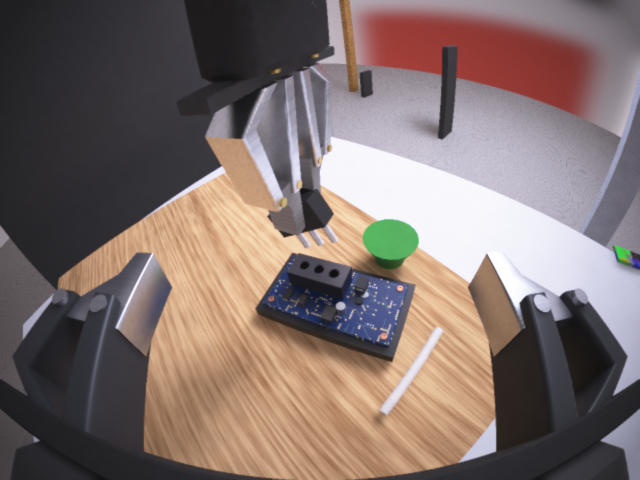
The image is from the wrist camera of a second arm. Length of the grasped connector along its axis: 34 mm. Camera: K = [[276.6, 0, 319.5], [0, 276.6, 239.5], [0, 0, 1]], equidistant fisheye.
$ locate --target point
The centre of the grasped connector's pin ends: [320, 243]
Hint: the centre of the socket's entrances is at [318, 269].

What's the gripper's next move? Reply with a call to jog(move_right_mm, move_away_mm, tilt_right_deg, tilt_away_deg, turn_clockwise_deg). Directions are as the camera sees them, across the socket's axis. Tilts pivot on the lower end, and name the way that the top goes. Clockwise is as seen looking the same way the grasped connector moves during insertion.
jog(-5.0, 2.2, 23, -18, 0)
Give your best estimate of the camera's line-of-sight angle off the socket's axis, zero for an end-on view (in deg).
39.5°
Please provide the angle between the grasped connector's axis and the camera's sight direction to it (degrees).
64.9°
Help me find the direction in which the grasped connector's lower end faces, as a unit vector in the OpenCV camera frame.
[0.54, 0.73, 0.41]
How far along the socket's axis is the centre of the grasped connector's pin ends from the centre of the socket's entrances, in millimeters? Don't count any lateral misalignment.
28 mm
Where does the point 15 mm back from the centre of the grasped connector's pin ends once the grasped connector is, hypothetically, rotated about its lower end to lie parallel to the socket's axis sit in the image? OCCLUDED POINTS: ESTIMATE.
[317, 226]
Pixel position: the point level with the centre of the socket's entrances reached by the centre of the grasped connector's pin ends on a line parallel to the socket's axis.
[325, 270]
